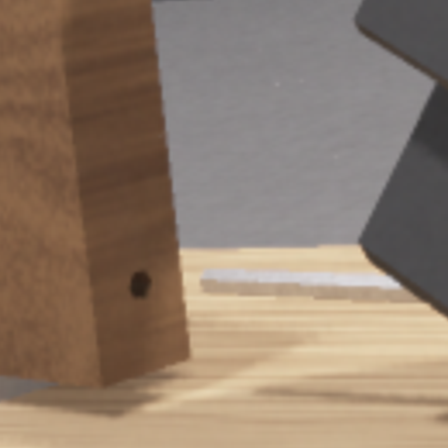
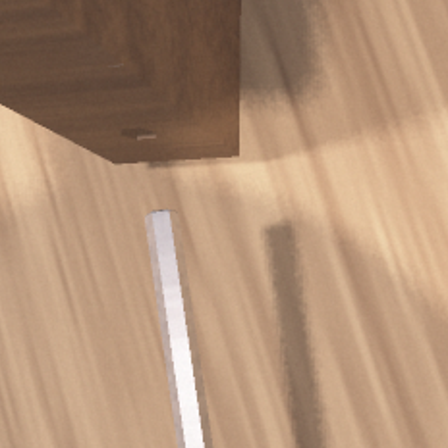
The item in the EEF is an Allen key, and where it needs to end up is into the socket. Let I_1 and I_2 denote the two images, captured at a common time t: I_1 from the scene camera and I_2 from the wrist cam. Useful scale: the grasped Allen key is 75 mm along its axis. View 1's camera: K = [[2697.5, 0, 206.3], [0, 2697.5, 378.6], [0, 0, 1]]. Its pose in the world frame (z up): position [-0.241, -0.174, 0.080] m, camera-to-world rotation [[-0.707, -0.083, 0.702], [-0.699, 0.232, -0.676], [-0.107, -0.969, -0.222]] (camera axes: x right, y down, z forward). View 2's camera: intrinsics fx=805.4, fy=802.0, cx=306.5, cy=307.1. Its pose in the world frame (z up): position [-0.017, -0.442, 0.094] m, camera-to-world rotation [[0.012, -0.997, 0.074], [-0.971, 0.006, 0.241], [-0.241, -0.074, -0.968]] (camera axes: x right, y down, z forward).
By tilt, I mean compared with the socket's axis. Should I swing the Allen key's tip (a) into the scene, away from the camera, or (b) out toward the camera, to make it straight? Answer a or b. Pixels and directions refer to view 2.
b
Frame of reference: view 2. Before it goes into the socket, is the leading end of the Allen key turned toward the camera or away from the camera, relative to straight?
away
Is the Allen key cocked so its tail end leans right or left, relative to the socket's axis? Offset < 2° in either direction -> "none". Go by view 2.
right
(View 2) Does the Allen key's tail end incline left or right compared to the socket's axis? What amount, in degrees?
right, 9°
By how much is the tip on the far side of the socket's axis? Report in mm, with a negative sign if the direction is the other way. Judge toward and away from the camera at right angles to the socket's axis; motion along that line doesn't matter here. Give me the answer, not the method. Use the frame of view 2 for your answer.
-2
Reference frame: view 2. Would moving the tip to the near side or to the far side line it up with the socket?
far side
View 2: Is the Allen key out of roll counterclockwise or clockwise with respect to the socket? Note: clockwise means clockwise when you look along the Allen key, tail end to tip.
clockwise
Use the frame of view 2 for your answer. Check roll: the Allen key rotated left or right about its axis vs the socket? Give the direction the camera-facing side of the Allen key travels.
right
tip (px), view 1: (206, 281)
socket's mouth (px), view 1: (140, 286)
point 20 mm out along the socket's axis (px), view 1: (254, 295)
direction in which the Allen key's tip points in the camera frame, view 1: [-0.82, -0.06, 0.57]
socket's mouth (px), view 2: (138, 133)
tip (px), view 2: (161, 212)
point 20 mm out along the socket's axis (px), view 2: (134, 318)
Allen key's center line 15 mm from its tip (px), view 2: (181, 352)
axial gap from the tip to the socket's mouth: 9 mm
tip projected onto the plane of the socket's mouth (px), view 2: (162, 130)
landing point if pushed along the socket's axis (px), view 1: (157, 277)
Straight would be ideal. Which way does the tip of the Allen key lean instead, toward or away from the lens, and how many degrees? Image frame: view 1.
Toward the lens, 9°
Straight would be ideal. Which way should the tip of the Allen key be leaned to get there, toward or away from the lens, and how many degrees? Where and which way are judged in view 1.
Away from the lens, 9°
